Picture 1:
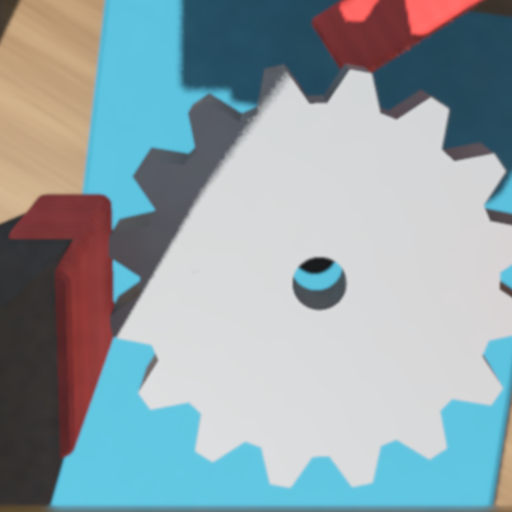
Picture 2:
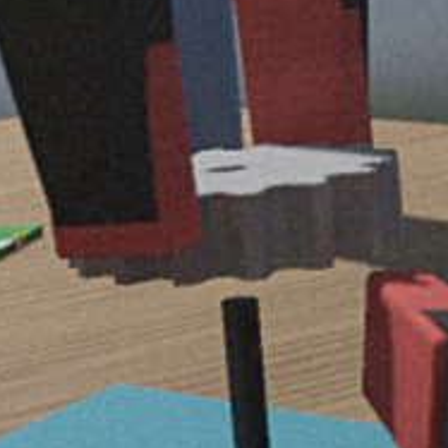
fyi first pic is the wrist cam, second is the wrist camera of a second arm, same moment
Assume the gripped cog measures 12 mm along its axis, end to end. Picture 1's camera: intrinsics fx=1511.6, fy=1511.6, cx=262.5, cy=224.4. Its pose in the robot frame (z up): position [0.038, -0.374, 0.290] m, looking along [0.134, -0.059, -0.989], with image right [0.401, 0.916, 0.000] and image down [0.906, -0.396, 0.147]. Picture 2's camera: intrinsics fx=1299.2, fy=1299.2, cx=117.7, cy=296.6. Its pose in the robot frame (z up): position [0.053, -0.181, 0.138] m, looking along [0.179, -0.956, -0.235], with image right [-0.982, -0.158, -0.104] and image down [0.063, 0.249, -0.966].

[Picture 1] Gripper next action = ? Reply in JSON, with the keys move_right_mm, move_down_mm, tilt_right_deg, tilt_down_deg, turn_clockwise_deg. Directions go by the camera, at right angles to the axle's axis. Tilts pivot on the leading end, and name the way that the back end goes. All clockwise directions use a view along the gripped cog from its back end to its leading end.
{"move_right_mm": 0.1, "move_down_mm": -0.1, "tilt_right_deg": 0, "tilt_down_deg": -1, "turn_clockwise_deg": 0}
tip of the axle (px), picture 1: (314, 252)
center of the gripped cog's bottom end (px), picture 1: (316, 264)
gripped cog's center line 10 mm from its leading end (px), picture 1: (319, 279)
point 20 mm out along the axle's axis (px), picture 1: (320, 279)
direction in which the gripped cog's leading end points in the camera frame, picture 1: [0.00, -0.16, 0.99]
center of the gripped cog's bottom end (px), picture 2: (234, 246)
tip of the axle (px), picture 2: (239, 300)
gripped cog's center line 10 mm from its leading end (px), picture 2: (228, 183)
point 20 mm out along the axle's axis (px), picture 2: (229, 176)
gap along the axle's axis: 8.8 mm
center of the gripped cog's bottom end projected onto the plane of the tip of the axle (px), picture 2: (239, 300)
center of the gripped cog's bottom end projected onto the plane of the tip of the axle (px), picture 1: (314, 253)
